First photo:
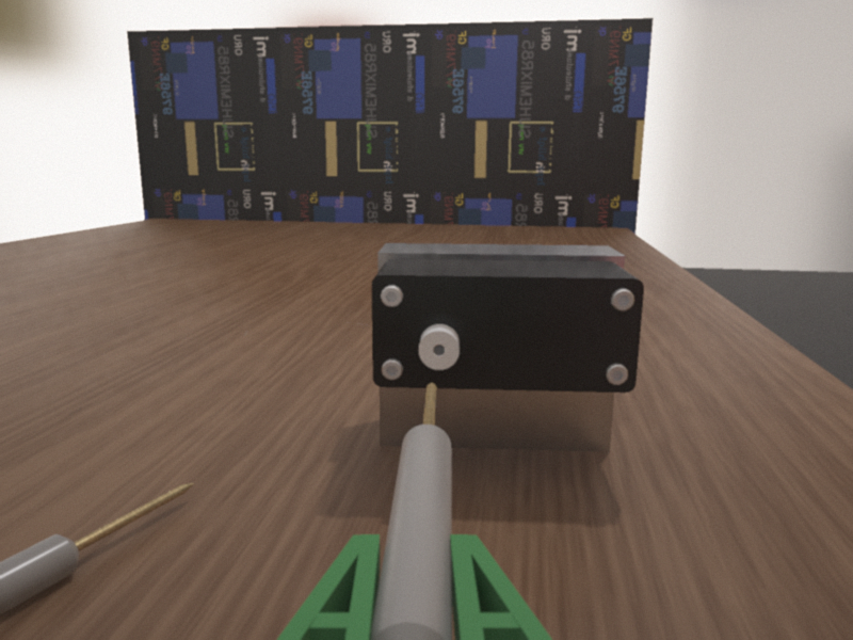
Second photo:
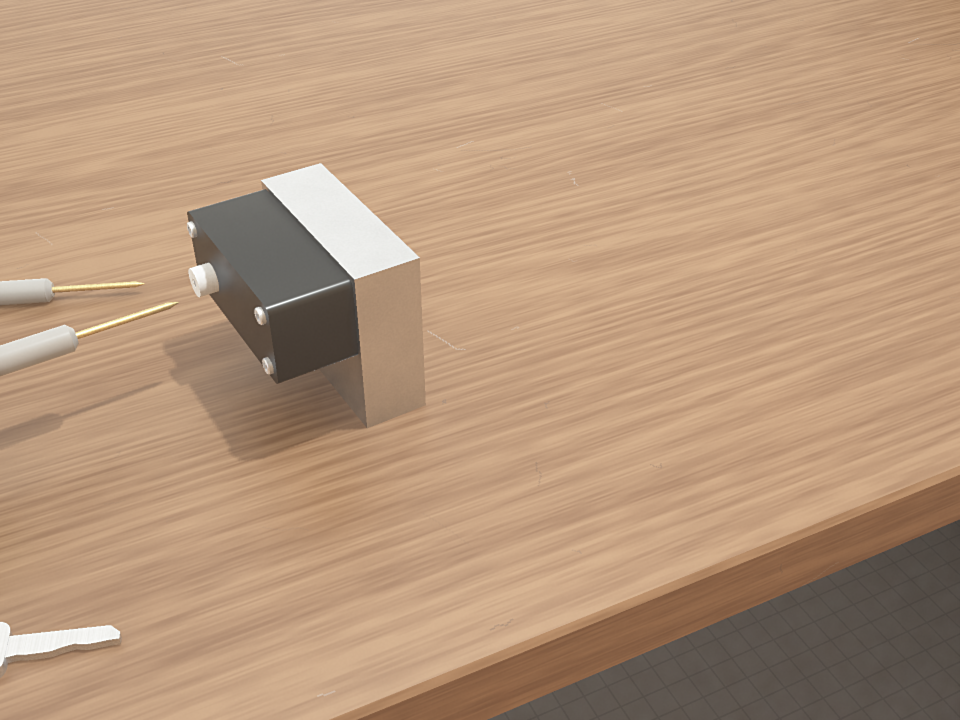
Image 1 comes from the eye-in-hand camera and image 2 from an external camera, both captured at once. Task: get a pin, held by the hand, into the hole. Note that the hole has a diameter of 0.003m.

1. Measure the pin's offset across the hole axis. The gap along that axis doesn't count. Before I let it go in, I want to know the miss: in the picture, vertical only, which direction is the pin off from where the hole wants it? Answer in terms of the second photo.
Down
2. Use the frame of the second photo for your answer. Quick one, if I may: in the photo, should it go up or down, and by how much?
Up, 4.8 mm
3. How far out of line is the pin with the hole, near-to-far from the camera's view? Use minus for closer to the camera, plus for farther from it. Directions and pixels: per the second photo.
+5.1 mm
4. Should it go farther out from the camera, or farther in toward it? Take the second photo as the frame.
Farther in toward the camera, 5.1 mm.
